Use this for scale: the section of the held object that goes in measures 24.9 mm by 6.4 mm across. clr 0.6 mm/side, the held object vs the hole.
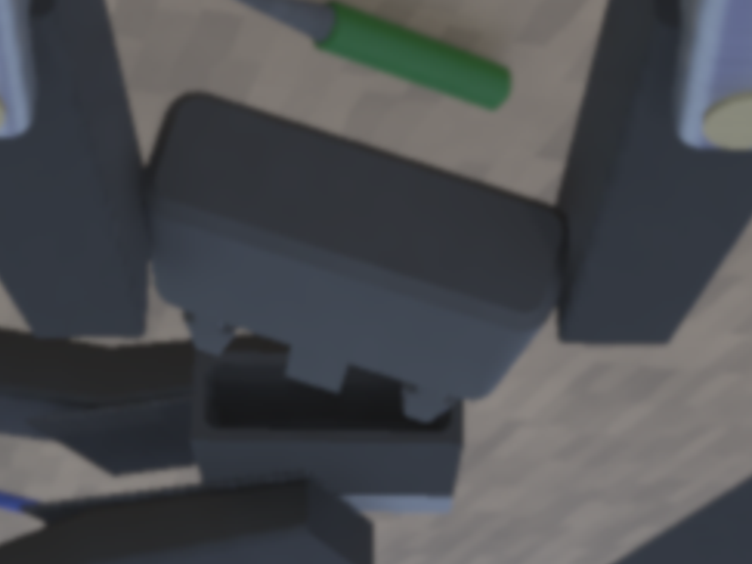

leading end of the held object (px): (322, 352)
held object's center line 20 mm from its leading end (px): (338, 289)
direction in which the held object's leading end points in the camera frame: [-0.09, 0.19, 0.98]
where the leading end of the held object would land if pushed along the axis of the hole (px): (324, 440)
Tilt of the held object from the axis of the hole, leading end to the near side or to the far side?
far side
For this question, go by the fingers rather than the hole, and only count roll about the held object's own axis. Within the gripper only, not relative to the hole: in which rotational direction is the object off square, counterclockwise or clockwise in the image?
Clockwise
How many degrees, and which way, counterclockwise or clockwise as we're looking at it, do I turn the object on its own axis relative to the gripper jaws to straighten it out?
16 degrees counterclockwise
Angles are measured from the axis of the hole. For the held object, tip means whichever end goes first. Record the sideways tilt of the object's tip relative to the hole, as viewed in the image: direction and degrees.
Left, 4°
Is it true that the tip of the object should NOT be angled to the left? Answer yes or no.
yes
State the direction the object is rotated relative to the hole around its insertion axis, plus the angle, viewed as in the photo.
clockwise, 16°
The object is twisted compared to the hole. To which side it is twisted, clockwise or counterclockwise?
Clockwise
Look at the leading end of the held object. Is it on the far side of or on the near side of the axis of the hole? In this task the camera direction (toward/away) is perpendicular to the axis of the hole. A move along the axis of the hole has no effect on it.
near side
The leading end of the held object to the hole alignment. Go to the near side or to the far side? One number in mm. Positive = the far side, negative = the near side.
4.8
